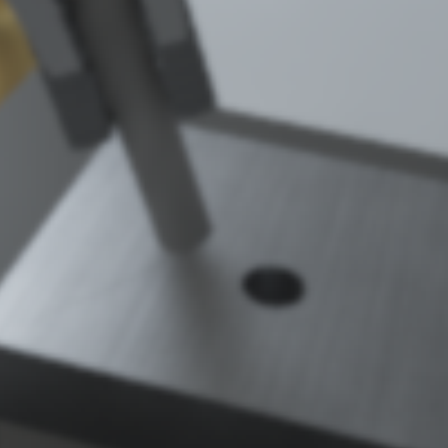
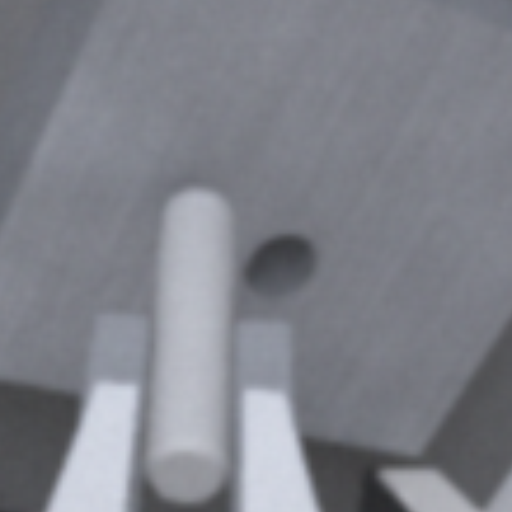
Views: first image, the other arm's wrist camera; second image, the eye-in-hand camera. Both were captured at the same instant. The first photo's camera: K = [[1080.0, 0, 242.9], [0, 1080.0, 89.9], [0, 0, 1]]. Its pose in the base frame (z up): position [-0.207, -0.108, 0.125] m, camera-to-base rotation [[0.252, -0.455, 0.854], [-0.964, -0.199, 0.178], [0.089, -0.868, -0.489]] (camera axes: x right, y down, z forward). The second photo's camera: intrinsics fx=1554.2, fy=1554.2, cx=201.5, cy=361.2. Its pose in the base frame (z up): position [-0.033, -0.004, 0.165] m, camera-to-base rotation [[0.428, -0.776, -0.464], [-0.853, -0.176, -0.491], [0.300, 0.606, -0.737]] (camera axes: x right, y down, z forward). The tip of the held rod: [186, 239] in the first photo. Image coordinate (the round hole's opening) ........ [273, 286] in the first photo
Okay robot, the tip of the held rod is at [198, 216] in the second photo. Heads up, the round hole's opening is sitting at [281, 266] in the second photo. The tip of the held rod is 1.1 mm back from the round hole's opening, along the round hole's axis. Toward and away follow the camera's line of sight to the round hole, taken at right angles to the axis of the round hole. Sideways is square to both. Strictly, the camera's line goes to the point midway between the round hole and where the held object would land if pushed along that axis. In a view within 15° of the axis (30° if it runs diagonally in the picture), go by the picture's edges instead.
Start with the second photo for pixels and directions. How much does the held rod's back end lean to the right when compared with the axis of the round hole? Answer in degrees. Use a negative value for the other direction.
-16.3
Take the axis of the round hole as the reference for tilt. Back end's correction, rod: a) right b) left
a
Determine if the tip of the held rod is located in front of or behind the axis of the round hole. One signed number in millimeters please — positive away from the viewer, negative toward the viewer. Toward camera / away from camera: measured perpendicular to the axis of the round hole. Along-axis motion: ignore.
-12.5
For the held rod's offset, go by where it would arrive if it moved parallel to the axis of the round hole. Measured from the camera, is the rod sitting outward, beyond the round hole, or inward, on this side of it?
Inward
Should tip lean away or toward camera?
toward
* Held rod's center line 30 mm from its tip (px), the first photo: [120, 47]
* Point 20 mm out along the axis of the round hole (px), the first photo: [291, 154]
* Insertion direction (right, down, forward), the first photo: [-0.09, 0.87, 0.49]
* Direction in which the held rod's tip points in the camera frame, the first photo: [0.23, 0.83, 0.51]
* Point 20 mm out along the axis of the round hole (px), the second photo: [349, 379]
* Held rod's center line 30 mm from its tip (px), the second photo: [189, 401]
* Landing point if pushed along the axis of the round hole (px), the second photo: [195, 210]
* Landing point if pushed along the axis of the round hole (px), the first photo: [186, 245]
